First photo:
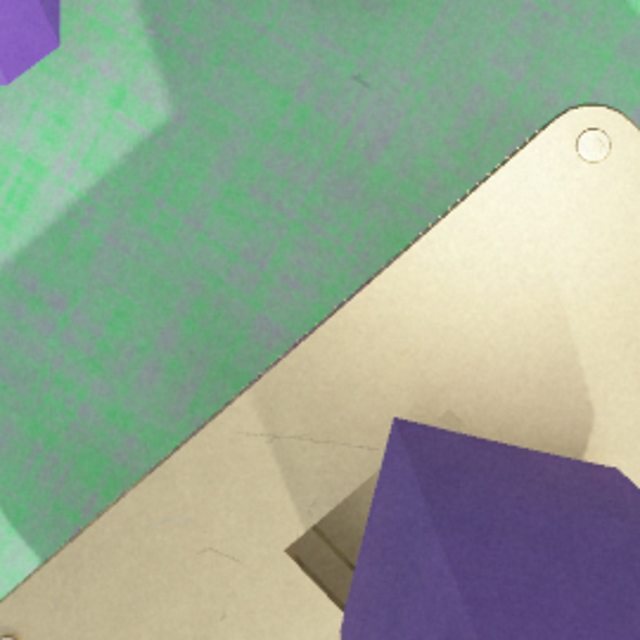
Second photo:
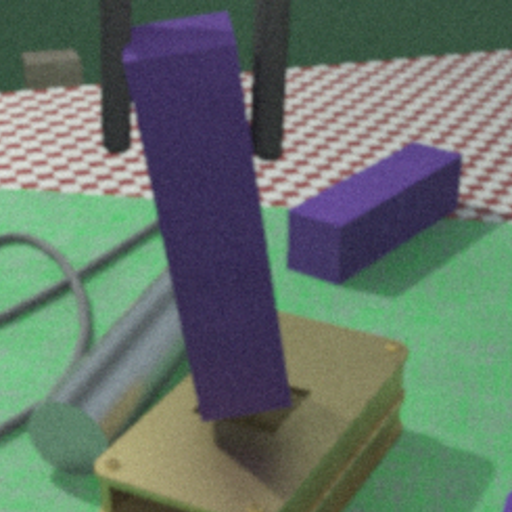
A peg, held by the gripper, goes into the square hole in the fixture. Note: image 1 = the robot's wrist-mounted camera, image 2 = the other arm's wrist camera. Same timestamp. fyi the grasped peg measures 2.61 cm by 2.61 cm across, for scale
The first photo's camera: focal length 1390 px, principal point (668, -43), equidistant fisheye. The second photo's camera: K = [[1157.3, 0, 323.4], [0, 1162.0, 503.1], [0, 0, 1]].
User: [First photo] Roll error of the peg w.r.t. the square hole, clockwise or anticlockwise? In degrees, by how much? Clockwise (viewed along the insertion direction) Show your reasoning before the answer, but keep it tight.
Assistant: Across its leading end, its midline runs from (365, 526) to (589, 574)
Matched to the square hole, that would run from (399, 471) to (556, 627)
So it's rolled about 33° anticlockwise
So: Anticlockwise, 33°

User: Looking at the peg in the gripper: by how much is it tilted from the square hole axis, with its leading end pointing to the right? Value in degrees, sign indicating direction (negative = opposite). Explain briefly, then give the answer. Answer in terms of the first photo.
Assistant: Leading end at (479, 551)
20 mm back along its center line: (506, 609)
If it were straight, that would be at (477, 606)
The difference has a component of 29.0 px to the right
At about 10.21 px/mm, that's 29.0 / 10.21 = 2.8 mm
Its rear end leans asin(2.8 / 20) = 8° that way, so its leading end points to the left
So: -8

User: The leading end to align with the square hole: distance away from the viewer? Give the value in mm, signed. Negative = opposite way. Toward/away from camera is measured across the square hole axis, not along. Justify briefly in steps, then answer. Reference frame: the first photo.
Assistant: The first photo: leading end at (479, 551), square hole at (443, 563)
The second photo: leading end at (242, 389), square hole at (252, 401)
Let g be the gap along the axis, d the offset away from the first photo's camera, and s the offset to the right in the first photo
s ≈ 4.0 mm
In the first photo it looks -1.8 mm out along the axis: 0.28 g + 0.96 d - 0.04 s = -1.8
In the second photo it looks 3.5 mm out along the axis: 0.85 g + 0.52 d - 0.14 s = 3.5
Solving: g = 7.1 mm, d = -3.8 mm
So: 3.8
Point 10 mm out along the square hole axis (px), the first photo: (440, 587)
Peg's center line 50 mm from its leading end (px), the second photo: (213, 232)
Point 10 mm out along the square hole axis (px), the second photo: (252, 372)
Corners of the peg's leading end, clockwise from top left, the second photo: (195, 373), (281, 358), (292, 406), (201, 422)
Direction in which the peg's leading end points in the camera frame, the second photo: [0.11, 0.77, 0.63]
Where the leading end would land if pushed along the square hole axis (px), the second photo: (243, 410)
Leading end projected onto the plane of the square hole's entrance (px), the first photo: (479, 535)

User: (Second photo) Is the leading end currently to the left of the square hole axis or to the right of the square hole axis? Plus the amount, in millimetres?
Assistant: Left, 2.9 mm

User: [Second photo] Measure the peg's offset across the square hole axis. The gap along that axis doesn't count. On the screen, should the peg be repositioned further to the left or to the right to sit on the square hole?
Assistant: It should be repositioned further to the right.
